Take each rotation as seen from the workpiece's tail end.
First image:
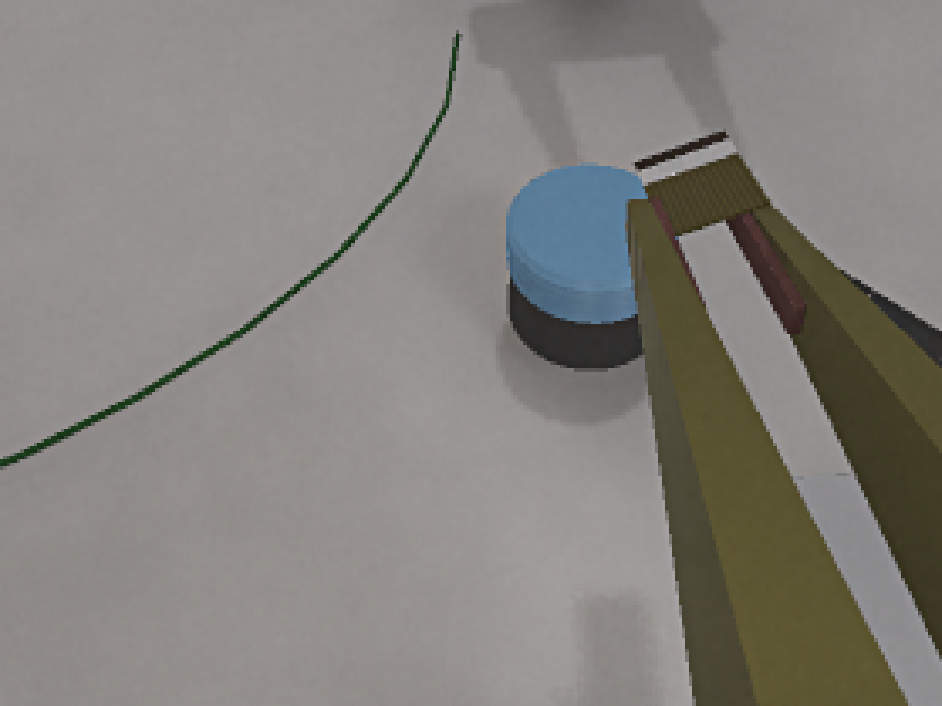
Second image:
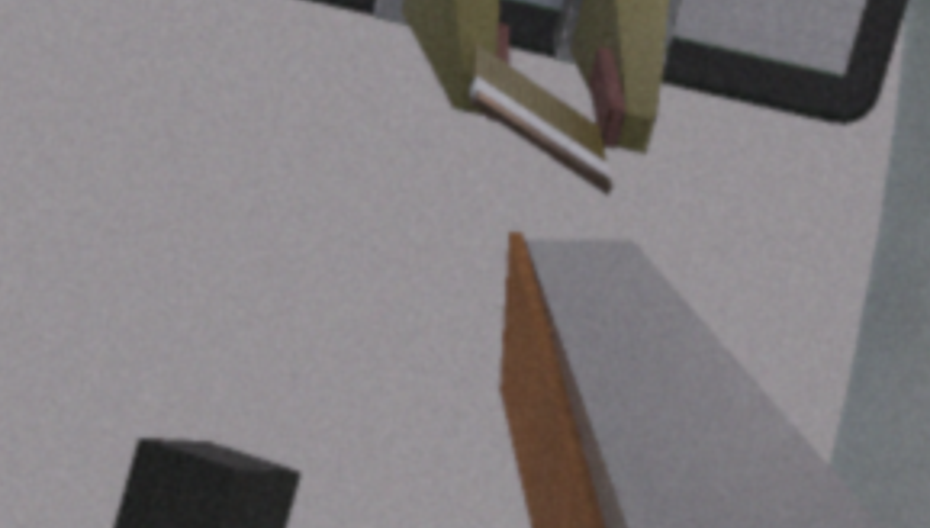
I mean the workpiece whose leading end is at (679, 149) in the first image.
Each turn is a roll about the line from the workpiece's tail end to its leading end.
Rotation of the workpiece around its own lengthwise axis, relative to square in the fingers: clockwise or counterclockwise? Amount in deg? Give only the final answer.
21° counterclockwise
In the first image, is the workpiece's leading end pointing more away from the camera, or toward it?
away
